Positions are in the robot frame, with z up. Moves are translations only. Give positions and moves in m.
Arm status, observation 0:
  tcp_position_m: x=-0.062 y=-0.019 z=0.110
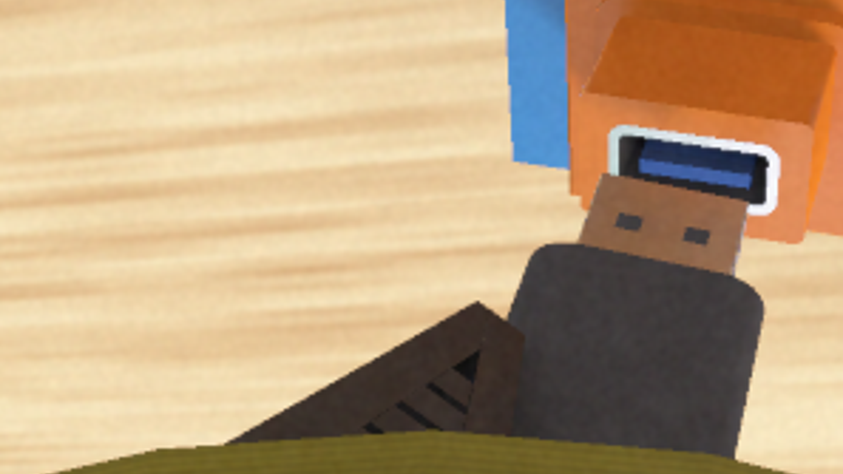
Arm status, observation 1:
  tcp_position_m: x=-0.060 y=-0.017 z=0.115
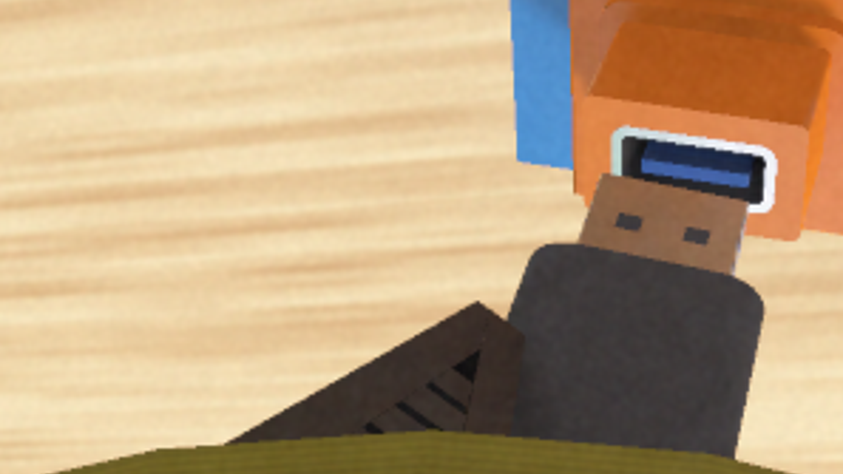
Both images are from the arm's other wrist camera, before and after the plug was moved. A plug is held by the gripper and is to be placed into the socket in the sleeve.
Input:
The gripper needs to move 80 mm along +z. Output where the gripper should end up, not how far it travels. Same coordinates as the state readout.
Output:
x=-0.060 y=-0.017 z=0.195
